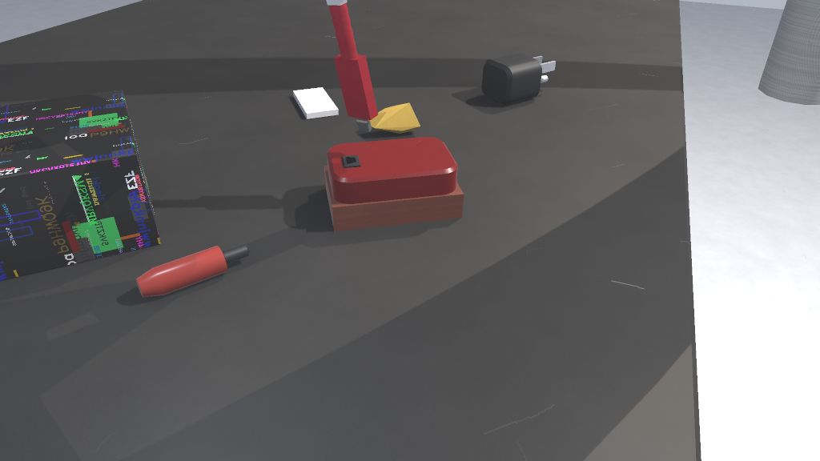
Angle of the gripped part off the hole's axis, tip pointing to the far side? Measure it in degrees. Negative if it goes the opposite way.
1
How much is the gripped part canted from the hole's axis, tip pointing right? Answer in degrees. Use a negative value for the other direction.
10
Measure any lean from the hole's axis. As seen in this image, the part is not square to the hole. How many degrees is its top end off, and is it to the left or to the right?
10 degrees, to the left
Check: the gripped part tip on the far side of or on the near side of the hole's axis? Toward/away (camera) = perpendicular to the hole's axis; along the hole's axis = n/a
far side
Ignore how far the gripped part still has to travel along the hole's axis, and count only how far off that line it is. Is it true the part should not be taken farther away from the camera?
Yes
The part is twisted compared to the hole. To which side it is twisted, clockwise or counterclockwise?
Counterclockwise
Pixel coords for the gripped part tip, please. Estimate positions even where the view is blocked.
(366, 130)
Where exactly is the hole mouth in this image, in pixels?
(350, 160)
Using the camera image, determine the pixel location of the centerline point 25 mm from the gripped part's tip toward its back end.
(354, 77)
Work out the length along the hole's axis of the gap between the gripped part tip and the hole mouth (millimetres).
11
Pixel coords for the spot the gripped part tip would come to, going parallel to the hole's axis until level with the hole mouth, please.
(367, 152)
